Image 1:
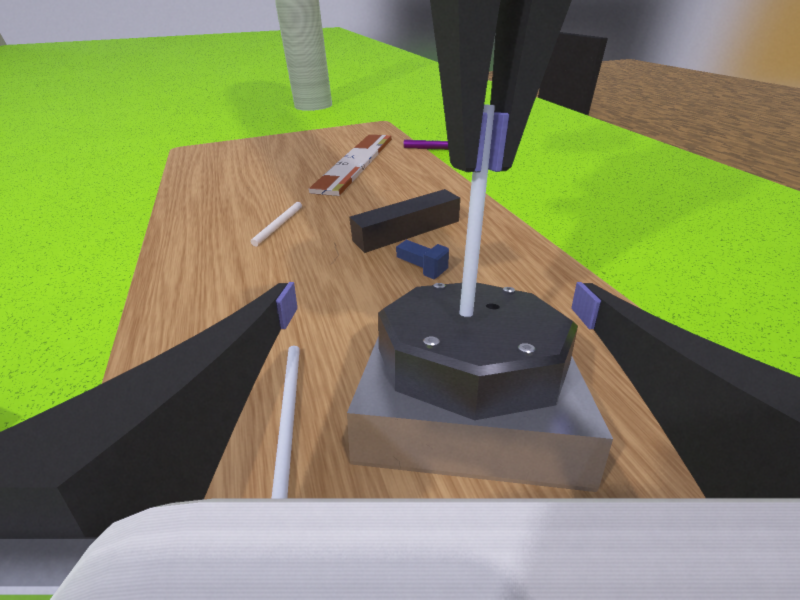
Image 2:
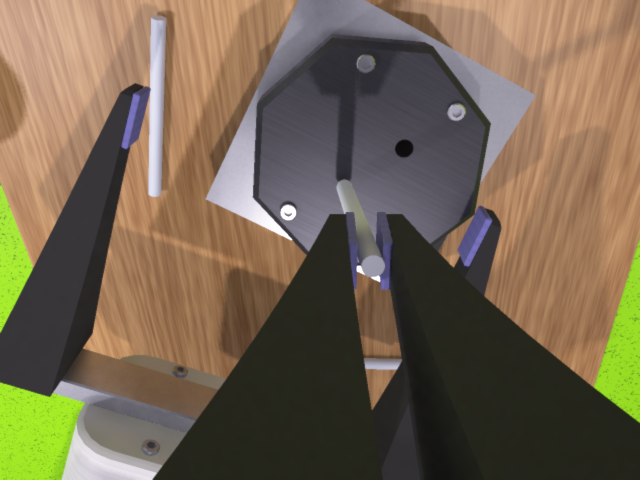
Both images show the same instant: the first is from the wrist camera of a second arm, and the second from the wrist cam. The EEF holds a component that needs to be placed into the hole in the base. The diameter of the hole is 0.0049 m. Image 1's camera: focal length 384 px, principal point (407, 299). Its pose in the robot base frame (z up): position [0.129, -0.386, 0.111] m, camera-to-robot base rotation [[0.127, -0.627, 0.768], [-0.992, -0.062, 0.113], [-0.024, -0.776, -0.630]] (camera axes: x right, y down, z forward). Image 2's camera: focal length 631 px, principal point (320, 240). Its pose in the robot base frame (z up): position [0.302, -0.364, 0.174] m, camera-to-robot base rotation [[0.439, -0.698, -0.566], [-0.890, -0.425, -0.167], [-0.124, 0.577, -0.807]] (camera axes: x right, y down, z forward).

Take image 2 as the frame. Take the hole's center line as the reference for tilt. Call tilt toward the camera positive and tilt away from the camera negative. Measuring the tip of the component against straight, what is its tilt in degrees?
-2°
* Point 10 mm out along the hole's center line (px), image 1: (495, 279)
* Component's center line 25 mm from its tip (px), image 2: (353, 213)
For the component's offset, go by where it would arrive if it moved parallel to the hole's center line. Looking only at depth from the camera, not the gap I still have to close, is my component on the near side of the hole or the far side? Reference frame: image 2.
It's on the far side.
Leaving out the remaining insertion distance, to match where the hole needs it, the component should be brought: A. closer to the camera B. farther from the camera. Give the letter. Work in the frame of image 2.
A
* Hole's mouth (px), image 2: (404, 148)
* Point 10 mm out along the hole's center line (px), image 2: (409, 157)
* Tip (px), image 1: (466, 314)
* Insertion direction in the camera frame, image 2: [0.00, -0.37, 0.93]
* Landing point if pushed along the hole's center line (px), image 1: (465, 324)
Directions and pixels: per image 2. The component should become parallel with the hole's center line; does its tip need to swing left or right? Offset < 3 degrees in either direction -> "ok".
Right
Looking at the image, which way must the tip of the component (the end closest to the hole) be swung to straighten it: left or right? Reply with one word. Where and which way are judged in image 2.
right
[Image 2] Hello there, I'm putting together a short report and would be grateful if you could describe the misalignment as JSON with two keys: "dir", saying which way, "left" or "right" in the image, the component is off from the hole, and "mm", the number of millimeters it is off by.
{"dir": "left", "mm": 17.9}
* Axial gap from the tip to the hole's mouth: 3.7 mm
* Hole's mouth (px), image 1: (492, 306)
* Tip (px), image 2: (344, 187)
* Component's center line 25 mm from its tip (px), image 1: (474, 234)
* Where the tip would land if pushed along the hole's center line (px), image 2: (343, 183)
